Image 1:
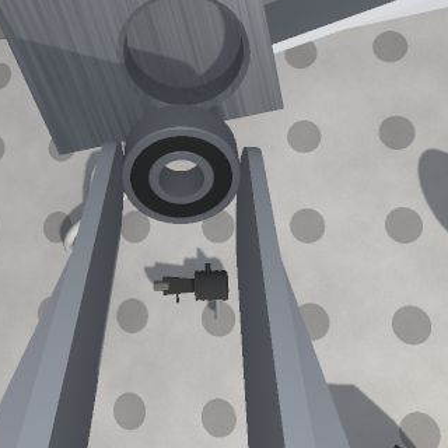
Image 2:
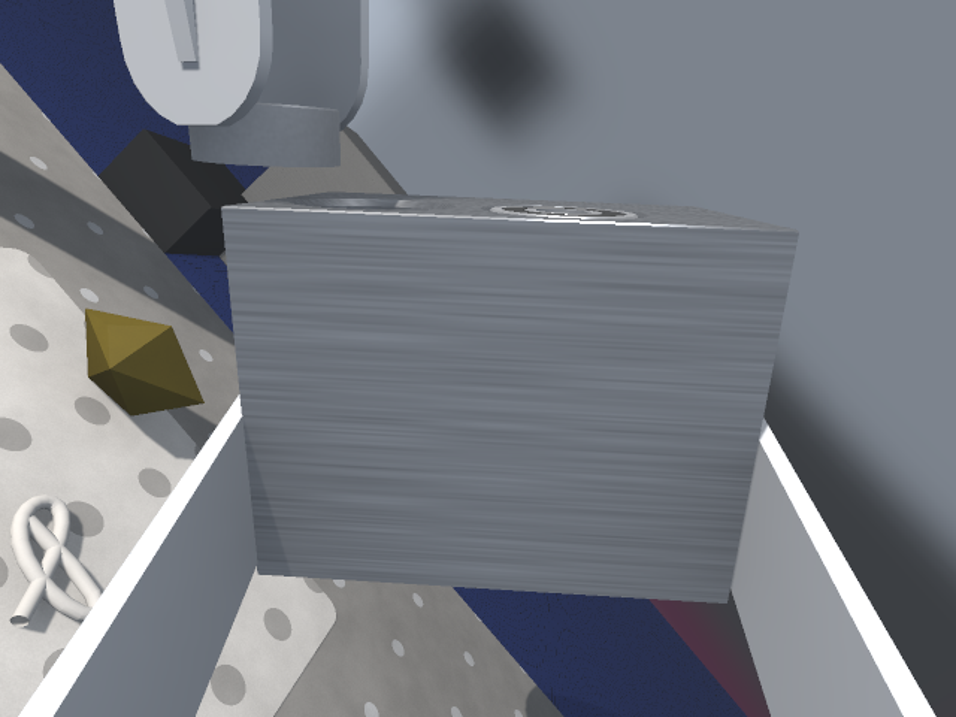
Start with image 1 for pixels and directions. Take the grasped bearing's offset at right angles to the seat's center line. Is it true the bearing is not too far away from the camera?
No
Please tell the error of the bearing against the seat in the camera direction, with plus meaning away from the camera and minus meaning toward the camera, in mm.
+19 mm
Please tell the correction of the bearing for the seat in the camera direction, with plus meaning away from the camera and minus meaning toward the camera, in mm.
-19 mm
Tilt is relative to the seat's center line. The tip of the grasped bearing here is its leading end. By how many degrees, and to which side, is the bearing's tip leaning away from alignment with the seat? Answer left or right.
2 degrees, left
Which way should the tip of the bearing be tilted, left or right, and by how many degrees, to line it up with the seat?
Right, 2 degrees
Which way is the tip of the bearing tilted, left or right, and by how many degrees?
Left, 2 degrees
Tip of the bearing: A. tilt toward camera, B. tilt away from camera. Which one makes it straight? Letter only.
A
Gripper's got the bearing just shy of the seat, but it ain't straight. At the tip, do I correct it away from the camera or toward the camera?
Toward
